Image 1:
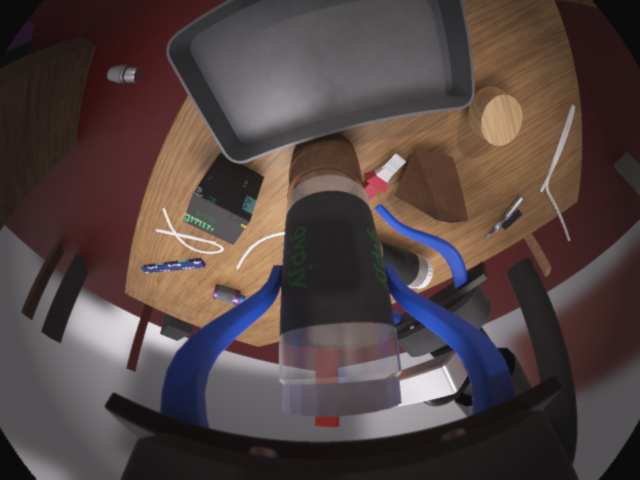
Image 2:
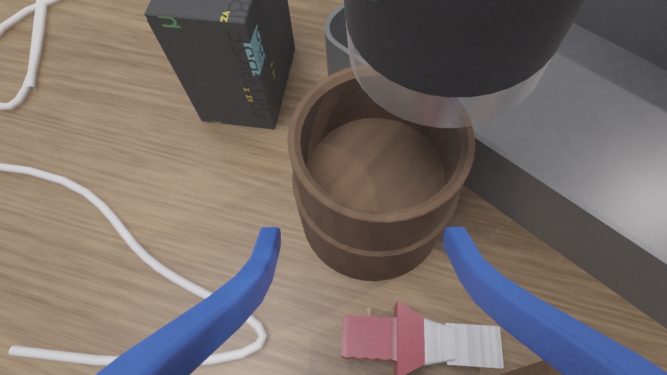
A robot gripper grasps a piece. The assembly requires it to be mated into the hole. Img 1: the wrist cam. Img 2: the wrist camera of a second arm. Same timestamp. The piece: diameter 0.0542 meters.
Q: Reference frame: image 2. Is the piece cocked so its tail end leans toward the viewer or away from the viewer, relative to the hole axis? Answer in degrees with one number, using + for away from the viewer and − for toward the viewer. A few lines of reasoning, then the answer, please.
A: If it were straight, the piece would be seen about 45° from end-on
It's seen about 40° from end-on
Its tail end leans 45 - 40 = 5° toward the viewer, so its leading end points away from the viewer
So: -5

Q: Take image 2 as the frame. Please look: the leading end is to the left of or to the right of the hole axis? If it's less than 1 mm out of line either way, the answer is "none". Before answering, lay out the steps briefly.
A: Leading end at (443,48), hole at (380,134)
Gap along the axis ≈ 30.5 mm
Pushed straight in, it lands at (426,111)
Its miss has a component of 40.4 px to the right
Scale that way ≈ 2.91 px/mm
Offset = 40.4 / 2.91 = 13.9 mm
So: Right

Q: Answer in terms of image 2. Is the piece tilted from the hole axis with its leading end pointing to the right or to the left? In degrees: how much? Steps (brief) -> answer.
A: Leading end at (443,48)
10 mm back along its center line: (449,23)
If it were straight, that would be at (451,20)
The difference has a component of 1.5 px to the left
At about 3.85 px/mm, that's 1.5 / 3.85 = 0.4 mm
Its tail end leans asin(0.4 / 10) = 2° that way, so its leading end points to the right
So: 2° right

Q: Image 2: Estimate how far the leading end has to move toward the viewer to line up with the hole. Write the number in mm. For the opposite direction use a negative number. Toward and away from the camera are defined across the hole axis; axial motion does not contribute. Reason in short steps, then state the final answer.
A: Image 2: leading end at (443,48), hole at (380,134)
Image 1: leading end at (327,205), hole at (325,199)
Let g be the gap along the axis, d the offset away from image 2's camera, and s the offset to the right in image 2
s ≈ 13.9 mm
In image 2 it looks 26.3 mm out along the axis: 0.55 g + 0.84 d - 0.07 s = 26.3
In image 1 it looks 4.0 mm out along the axis: 0.62 g - 0.56 d - 0.55 s = 4.0
Solving: g = 30.2 mm, d = 12.7 mm
So: 12.7

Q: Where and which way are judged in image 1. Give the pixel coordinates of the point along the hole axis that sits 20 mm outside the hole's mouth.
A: (326,215)

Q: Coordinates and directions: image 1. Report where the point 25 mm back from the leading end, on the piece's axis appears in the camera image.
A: (330,234)

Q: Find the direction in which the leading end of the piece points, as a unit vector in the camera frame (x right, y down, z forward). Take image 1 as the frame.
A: [-0.03, -0.81, 0.58]

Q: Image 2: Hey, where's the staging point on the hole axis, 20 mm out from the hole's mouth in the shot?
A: (384,98)

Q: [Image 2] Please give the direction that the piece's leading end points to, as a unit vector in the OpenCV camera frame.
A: [0.09, 0.37, 0.93]

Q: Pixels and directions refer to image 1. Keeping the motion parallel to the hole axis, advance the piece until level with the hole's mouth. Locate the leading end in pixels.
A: (326,180)
